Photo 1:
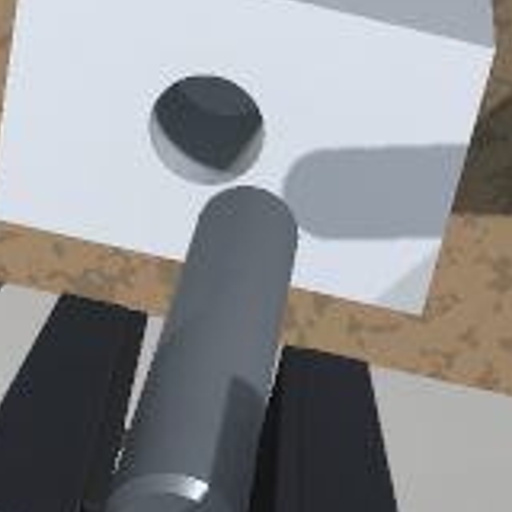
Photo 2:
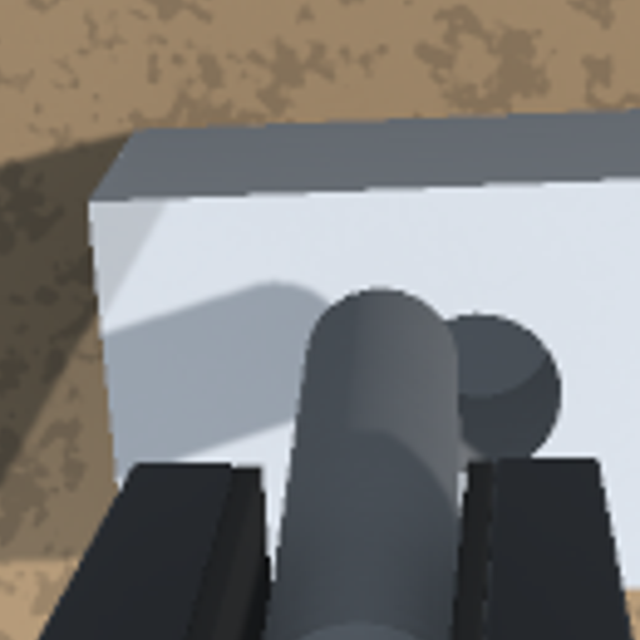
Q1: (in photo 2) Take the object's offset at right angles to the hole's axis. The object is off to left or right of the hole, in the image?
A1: Left

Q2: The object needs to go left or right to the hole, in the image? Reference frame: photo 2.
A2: Right

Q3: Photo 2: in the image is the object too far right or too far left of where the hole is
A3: too far left

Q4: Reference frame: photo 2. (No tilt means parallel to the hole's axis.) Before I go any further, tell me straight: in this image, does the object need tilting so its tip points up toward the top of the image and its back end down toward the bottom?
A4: No

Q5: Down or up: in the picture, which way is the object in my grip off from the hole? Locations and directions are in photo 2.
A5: up
